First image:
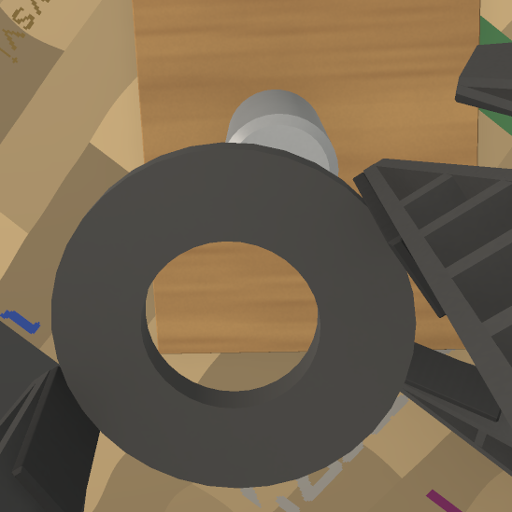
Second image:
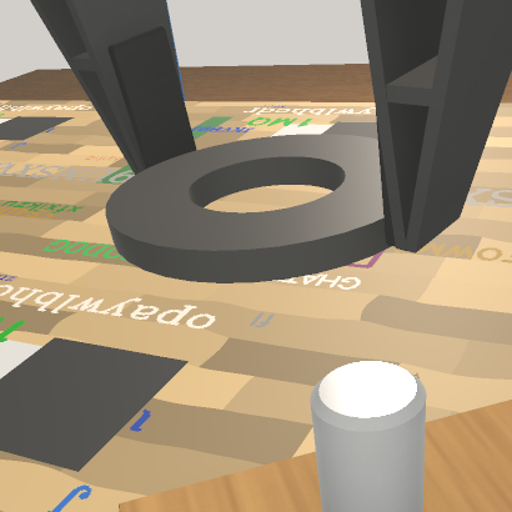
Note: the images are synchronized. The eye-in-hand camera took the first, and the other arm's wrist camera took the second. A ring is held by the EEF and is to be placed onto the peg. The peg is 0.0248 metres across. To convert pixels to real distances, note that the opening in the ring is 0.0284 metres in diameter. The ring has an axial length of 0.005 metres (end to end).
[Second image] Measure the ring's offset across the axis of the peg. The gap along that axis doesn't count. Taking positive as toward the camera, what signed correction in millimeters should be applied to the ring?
+5 mm
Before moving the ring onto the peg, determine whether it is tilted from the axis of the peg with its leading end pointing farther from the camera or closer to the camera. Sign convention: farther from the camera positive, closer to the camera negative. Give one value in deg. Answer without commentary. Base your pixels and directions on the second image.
0
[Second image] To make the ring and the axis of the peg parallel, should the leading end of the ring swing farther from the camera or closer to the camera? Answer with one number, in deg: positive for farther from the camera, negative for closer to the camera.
0
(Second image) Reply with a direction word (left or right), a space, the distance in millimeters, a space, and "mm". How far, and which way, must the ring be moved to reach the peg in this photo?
right 16 mm
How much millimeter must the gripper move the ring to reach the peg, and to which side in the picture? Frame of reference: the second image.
16 mm to the right
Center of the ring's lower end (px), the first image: (230, 312)
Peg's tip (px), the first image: (279, 174)
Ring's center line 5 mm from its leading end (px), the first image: (229, 325)
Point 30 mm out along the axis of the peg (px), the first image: (284, 215)
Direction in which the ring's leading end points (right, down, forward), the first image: [0.09, -0.21, 0.97]
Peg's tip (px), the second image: (367, 387)
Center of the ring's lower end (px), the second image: (270, 211)
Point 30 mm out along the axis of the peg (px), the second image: (362, 253)
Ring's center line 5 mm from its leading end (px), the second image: (266, 184)
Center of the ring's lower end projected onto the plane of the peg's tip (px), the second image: (291, 380)
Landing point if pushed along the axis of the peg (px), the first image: (237, 240)
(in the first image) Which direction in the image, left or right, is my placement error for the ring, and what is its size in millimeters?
Left, 9 mm
